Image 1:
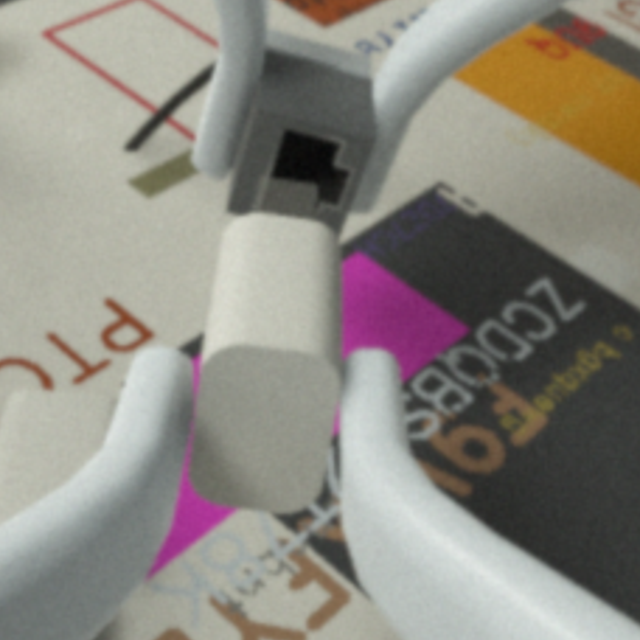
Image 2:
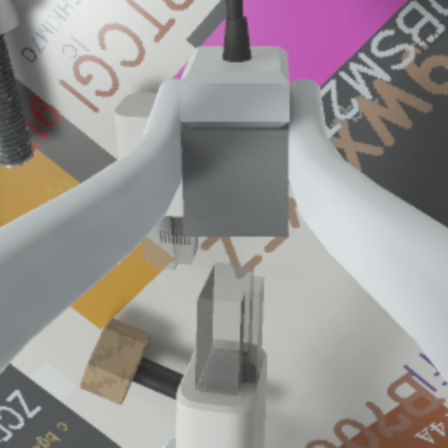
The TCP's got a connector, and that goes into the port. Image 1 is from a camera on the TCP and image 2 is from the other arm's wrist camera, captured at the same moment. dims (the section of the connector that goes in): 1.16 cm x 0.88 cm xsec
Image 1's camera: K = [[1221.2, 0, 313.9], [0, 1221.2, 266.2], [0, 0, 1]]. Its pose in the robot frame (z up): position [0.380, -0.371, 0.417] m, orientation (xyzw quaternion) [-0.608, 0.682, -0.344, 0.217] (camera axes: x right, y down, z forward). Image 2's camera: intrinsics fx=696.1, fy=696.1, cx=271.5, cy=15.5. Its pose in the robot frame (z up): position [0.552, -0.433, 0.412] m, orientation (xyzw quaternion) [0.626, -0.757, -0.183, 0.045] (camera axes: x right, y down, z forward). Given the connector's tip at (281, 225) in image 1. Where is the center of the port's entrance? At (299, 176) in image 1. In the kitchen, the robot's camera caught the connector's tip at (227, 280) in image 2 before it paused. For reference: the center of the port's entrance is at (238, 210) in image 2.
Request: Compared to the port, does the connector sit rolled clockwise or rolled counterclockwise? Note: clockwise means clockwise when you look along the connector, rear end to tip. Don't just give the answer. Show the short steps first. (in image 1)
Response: Across its tip, its midline runs from (242, 220) to (319, 230)
Matched to the port, that would run from (243, 215) to (317, 235)
So it's rolled about 8° counterclockwise
So: Counterclockwise
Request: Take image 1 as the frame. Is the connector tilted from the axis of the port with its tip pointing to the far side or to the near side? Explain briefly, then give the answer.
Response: Tip at (281, 225)
30 mm back along its center line: (268, 370)
If it were straight, that would be at (269, 400)
The difference has a component of 27.9 px to the near side
At about 8.13 px/mm, that's 27.9 / 8.13 = 3.4 mm
Its rear end leans asin(3.4 / 30) = 7° that way, so its tip points to the far side
So: Far side
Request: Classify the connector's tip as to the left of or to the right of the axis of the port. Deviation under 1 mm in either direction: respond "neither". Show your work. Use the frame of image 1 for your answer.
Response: Tip at (281, 225), port at (299, 176)
Gap along the axis ≈ 11.8 mm
Pushed straight in, it lands at (284, 172)
Its miss has a component of 15.2 px left
Scale that way ≈ 8.17 px/mm
Offset = 15.2 / 8.17 = 1.9 mm
So: Left
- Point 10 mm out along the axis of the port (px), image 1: (297, 221)
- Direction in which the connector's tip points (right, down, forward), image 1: [0.02, -0.48, 0.88]
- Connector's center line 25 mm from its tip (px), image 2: (222, 429)
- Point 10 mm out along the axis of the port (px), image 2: (239, 269)
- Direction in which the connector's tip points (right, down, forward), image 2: [0.04, -0.99, -0.11]
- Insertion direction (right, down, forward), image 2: [0.00, -0.98, -0.22]
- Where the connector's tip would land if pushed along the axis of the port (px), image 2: (226, 210)
